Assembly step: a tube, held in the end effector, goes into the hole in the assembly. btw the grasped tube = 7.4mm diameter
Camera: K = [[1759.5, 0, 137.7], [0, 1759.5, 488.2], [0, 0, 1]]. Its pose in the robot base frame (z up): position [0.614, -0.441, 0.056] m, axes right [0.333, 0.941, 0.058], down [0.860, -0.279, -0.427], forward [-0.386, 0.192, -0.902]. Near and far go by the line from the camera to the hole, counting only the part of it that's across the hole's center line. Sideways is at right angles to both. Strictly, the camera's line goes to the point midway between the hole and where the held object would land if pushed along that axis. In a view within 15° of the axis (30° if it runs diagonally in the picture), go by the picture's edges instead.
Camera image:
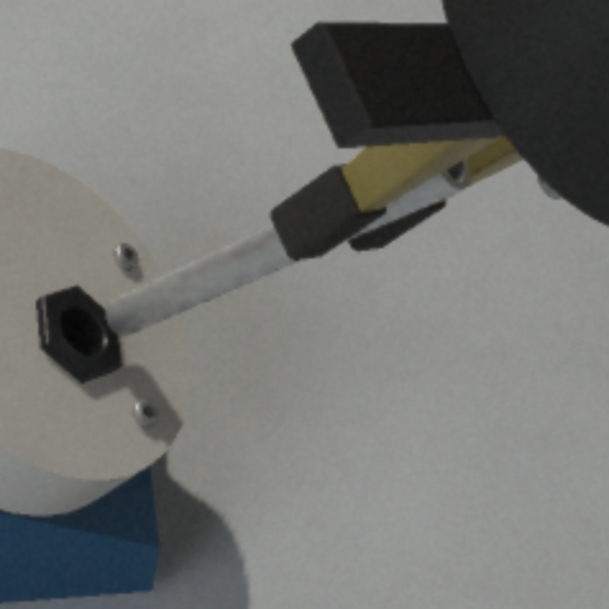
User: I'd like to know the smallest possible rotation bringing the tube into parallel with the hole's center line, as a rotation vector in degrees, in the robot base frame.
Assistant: [-1, -9, 6]

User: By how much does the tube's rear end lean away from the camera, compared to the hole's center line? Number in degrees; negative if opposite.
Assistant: -6

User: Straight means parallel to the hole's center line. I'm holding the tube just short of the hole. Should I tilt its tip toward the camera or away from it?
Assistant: Toward the camera.

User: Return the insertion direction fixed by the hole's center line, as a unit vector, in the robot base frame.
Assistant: [-0.13, -0.56, -0.82]

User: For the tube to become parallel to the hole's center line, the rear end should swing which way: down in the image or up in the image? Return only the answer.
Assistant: up

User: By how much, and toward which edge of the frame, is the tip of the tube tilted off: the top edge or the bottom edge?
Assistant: 9° toward the top edge

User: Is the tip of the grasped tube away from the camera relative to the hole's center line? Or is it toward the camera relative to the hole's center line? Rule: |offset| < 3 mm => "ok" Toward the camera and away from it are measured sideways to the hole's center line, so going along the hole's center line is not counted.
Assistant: away

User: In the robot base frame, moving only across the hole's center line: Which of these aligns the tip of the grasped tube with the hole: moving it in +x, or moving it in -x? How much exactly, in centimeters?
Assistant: +x, 0.17 cm

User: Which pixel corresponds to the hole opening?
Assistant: [83, 330]

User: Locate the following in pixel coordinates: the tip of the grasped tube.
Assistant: [120, 317]

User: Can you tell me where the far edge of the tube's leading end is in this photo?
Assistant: [132, 308]

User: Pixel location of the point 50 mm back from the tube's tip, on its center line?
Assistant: [313, 230]

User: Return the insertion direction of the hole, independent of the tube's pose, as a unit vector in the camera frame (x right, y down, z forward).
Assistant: [-0.62, 0.39, 0.68]

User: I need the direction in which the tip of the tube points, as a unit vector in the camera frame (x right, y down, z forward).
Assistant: [-0.65, 0.22, 0.73]

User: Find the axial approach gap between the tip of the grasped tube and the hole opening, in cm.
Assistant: 0.32 cm

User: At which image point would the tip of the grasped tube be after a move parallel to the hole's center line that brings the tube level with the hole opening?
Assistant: [110, 325]
